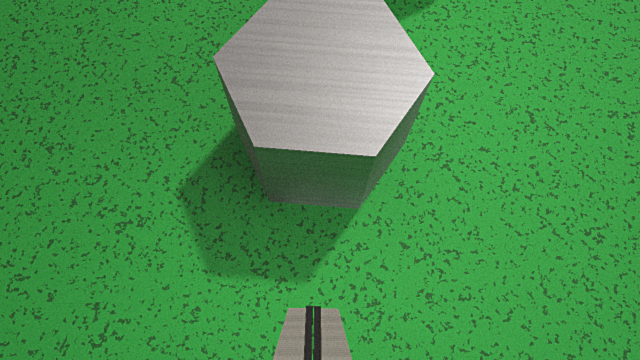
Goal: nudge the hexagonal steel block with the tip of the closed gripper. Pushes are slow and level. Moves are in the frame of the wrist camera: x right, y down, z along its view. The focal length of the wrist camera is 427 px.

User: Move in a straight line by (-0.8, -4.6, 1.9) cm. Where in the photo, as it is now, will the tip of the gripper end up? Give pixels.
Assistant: (283, 128)

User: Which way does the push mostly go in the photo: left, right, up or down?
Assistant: up

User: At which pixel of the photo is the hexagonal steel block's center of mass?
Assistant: (321, 105)

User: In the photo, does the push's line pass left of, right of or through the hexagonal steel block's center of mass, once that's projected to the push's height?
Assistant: Left of it

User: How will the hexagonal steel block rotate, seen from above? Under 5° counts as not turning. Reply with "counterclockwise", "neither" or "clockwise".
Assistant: clockwise
